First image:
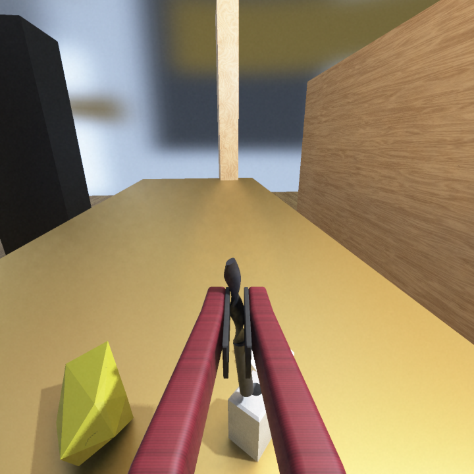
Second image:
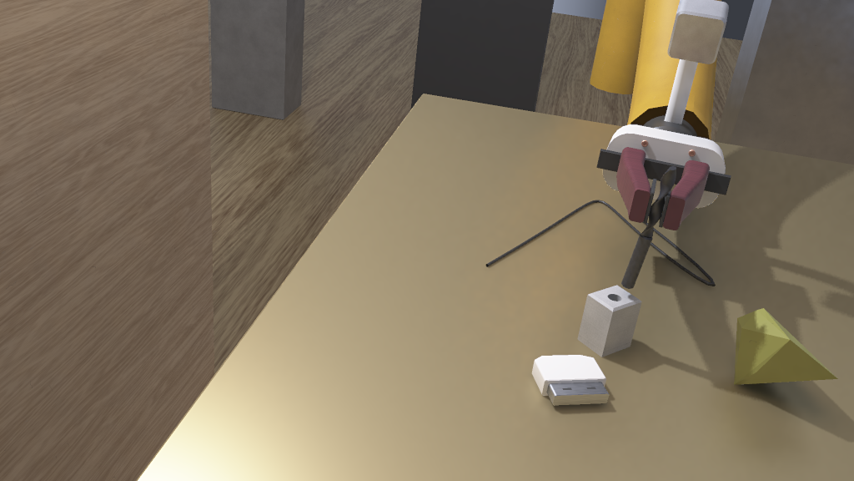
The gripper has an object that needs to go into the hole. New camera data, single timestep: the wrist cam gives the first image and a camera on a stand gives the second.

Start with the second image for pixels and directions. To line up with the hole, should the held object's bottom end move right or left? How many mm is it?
6 mm left

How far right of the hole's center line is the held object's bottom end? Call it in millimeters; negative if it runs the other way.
+6

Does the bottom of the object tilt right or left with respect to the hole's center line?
left

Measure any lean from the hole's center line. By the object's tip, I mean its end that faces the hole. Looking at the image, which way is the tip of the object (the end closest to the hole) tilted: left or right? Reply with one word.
left

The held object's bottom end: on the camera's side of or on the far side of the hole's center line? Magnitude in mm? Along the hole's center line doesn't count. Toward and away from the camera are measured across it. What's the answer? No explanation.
7 mm to the far side

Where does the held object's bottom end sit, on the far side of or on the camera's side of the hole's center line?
far side
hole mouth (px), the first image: [255, 389]
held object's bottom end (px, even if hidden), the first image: [246, 391]
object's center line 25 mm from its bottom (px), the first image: [242, 359]
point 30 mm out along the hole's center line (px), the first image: [257, 352]
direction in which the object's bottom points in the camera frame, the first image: [0.11, 0.94, 0.34]
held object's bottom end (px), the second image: [627, 285]
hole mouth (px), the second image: [614, 297]
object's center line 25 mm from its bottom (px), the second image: [639, 253]
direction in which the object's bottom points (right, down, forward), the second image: [-0.20, 0.85, 0.49]
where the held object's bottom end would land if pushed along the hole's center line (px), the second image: [624, 294]
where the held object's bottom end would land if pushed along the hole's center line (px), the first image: [246, 399]

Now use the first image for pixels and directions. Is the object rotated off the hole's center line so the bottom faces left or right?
right
